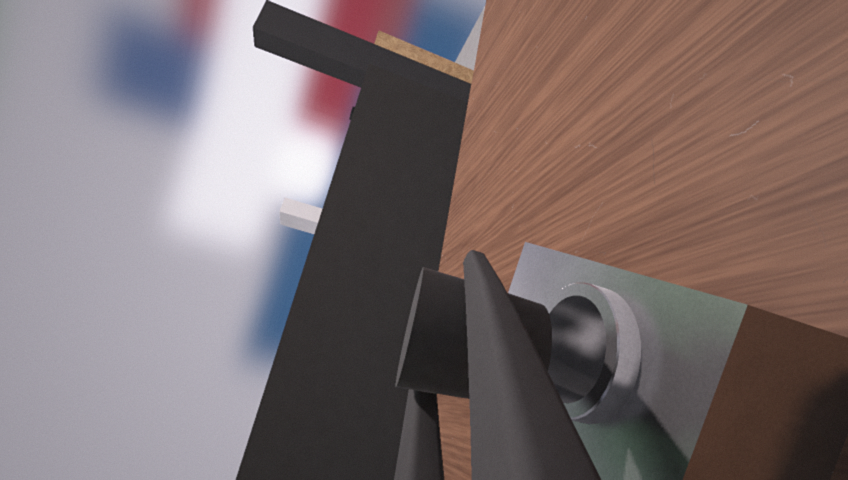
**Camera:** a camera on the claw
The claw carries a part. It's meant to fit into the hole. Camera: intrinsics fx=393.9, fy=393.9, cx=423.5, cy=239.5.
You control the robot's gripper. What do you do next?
Tilt the part's tail end 12° to the near side, pivoting on its leading end. Move the part 4.0 mm toward the top of the picture and 3.0 mm to the far side. Then slide it straight in.
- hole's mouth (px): [567, 346]
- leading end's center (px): [531, 353]
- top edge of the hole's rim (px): [576, 295]
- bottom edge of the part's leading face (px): [522, 404]
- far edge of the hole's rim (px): [539, 340]
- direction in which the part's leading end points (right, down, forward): [0.97, 0.23, 0.03]
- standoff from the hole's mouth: 12.8 mm
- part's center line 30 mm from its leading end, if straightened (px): [424, 326]
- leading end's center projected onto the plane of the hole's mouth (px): [572, 363]
